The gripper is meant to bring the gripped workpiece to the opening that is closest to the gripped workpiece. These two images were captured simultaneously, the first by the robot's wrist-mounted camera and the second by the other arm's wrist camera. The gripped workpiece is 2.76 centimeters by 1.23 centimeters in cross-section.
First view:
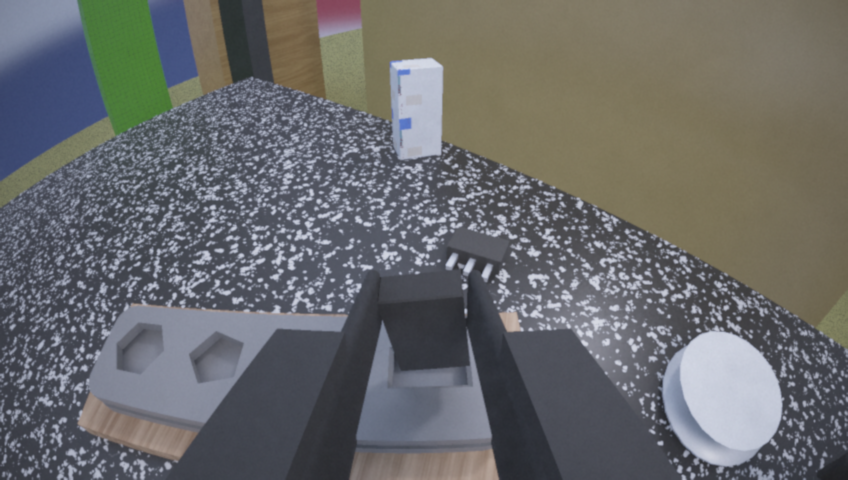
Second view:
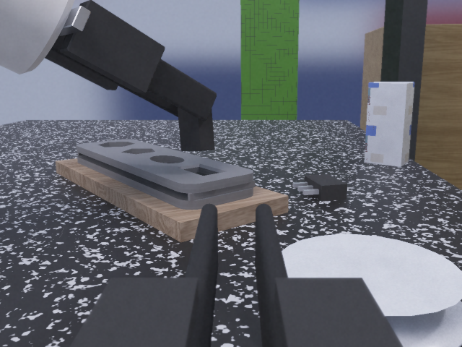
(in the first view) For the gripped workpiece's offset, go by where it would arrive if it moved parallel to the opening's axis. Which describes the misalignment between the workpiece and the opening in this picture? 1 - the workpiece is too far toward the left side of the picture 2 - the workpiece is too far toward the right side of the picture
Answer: 2

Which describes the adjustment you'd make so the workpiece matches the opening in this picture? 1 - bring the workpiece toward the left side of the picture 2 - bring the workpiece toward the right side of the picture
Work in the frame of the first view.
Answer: 1

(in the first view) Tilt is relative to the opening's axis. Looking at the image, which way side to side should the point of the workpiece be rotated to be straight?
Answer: Left

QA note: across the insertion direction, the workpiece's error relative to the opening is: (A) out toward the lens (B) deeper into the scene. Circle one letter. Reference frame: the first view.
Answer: A

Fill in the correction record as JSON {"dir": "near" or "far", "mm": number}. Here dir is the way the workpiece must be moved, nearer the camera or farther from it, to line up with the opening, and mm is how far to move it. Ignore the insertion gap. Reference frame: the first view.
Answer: {"dir": "far", "mm": 4.0}
